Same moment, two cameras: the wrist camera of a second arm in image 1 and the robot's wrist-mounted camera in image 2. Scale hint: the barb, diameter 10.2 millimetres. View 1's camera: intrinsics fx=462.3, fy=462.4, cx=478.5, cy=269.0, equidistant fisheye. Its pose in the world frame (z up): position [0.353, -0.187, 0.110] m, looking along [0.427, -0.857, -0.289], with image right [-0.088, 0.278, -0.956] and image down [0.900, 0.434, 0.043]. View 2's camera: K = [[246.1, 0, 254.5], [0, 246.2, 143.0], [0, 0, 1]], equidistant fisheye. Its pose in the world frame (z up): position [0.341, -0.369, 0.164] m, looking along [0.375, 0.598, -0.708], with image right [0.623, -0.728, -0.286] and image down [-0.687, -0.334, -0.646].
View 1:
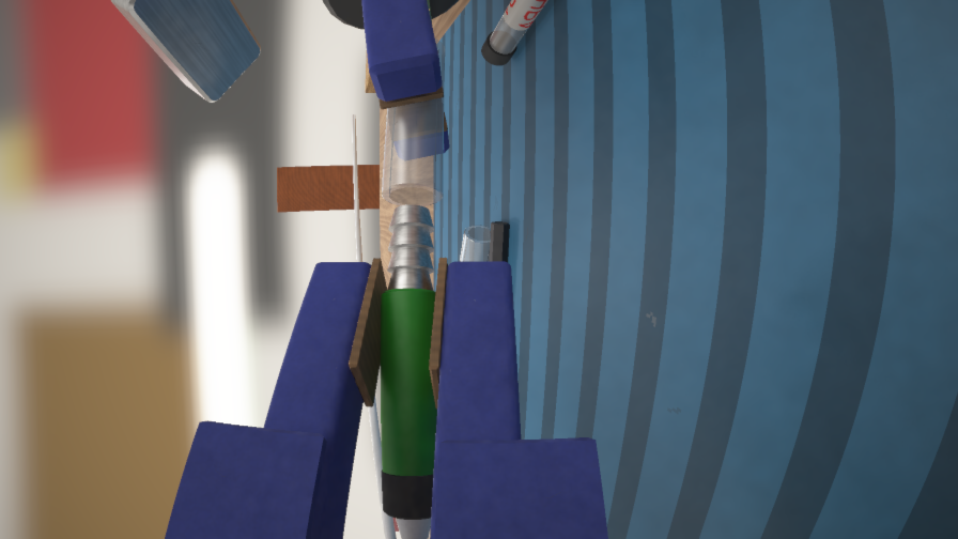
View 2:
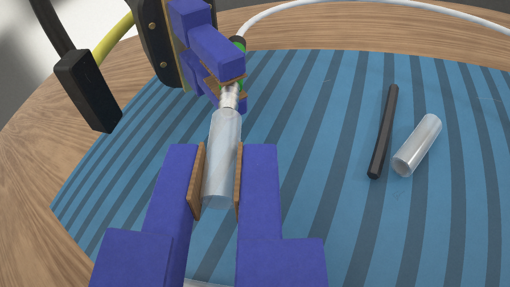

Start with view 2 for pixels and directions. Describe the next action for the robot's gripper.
It's lined up and straight, so guide it straight on.
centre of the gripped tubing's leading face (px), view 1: [412, 196]
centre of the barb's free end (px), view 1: [411, 211]
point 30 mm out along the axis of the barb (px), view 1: [416, 99]
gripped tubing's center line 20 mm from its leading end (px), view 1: [415, 121]
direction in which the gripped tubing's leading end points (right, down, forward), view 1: [0.02, 0.97, -0.22]
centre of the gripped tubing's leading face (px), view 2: [226, 117]
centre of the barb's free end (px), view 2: [227, 112]
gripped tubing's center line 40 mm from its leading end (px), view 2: [218, 196]
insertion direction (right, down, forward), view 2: [0.01, -0.80, 0.60]
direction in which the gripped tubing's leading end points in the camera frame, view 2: [0.01, -0.80, 0.60]
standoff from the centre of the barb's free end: 3.5 mm
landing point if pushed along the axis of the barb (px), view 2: [227, 112]
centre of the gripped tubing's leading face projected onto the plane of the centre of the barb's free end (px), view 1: [411, 211]
